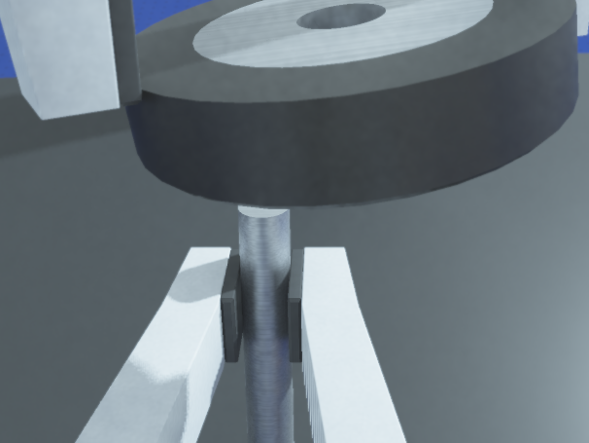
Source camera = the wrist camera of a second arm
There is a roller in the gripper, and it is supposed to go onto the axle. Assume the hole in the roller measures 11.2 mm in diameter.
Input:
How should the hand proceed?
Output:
Swing the roller's back end 8.2° right and 3.4° away from the camera, pivoting on its leading end. Shift the roller 13.4 mm left and 25.2 mm away from the camera. Then slide it straight on.
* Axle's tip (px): [263, 205]
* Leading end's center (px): [353, 101]
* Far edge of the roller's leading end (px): [339, 41]
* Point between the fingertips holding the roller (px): [342, 60]
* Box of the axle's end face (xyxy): [237, 195, 289, 217]
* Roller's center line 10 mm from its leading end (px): [342, 27]
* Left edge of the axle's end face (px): [237, 206]
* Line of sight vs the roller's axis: 68.5°
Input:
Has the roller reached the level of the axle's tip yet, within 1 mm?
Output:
No
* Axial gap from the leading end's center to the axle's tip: 26.7 mm
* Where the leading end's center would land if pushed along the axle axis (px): [351, 283]
